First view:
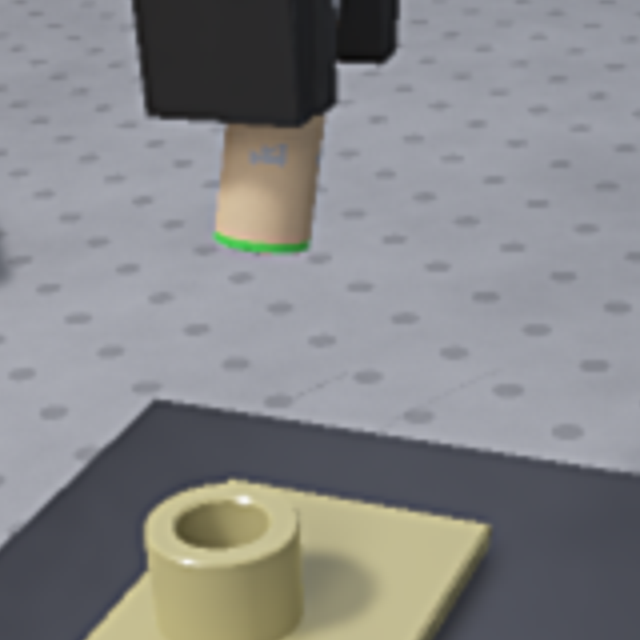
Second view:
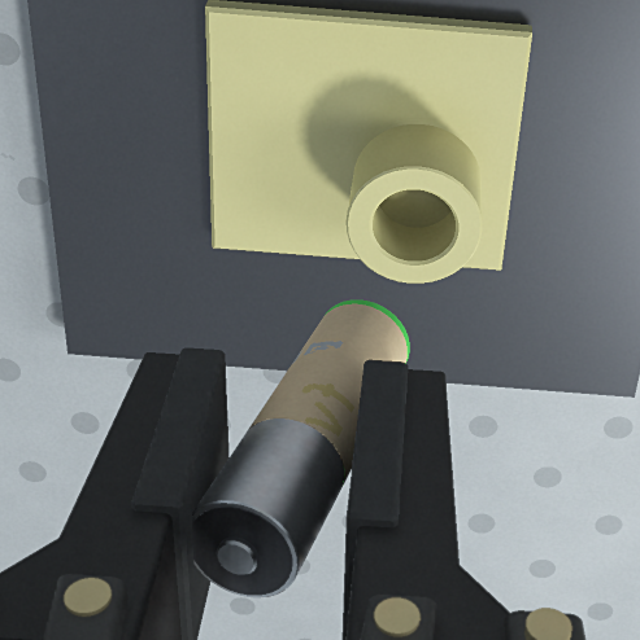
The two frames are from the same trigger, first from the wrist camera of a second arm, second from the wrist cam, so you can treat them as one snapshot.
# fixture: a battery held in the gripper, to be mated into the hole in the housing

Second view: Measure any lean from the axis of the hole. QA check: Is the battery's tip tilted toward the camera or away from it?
The tip is tilted 4° away from the camera.
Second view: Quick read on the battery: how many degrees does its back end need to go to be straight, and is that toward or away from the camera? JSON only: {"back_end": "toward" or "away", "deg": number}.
{"back_end": "away", "deg": 4}
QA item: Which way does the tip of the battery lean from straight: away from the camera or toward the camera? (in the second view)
The tip leans 4° away from the camera.
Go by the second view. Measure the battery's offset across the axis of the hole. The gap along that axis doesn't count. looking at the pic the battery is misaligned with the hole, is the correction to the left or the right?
to the right
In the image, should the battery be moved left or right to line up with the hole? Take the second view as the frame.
Right
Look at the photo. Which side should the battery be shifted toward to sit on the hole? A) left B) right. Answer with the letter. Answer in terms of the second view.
B
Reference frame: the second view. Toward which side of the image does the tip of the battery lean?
Right
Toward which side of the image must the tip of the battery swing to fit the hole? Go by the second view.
Left
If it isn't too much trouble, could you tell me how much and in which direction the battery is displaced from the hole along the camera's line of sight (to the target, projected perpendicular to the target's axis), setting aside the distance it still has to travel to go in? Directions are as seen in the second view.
7.0 mm toward the camera
